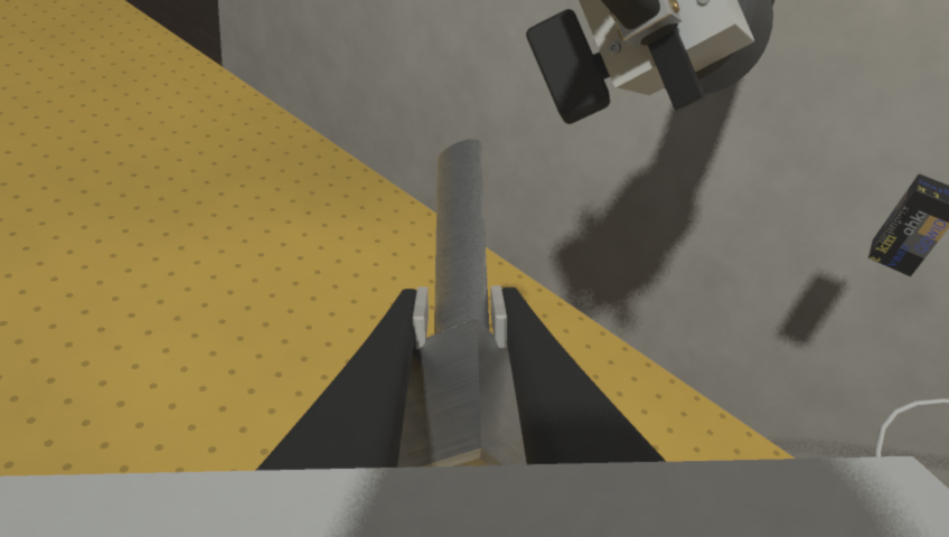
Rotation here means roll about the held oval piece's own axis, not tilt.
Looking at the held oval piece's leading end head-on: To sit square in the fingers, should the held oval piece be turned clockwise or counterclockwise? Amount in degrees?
Counterclockwise, 32°
